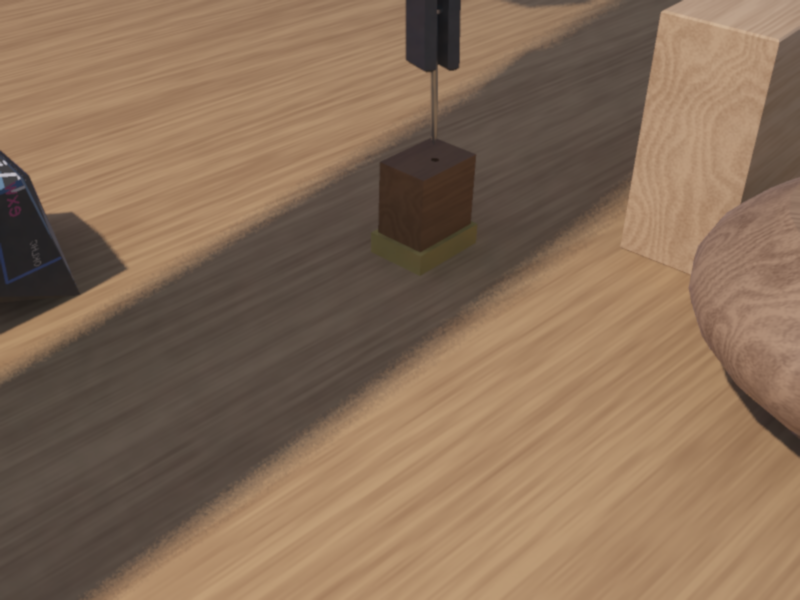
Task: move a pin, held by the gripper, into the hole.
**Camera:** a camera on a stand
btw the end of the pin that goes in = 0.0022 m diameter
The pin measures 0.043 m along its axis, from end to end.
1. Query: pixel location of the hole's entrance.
[435, 159]
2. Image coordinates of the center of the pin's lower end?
[433, 144]
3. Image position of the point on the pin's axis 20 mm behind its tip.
[434, 83]
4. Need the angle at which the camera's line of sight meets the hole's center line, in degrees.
64 degrees
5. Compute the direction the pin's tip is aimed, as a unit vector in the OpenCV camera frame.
[0.02, 0.82, 0.57]
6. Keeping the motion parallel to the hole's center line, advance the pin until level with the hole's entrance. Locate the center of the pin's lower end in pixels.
[433, 156]
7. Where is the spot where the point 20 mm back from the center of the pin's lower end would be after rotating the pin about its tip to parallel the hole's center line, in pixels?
[437, 83]
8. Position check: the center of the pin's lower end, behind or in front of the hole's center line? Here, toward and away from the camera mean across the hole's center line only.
Behind
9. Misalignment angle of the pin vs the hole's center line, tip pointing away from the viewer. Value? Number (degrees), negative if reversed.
1
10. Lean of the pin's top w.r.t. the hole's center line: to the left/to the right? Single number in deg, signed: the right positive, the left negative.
-3
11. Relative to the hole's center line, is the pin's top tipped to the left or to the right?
Left
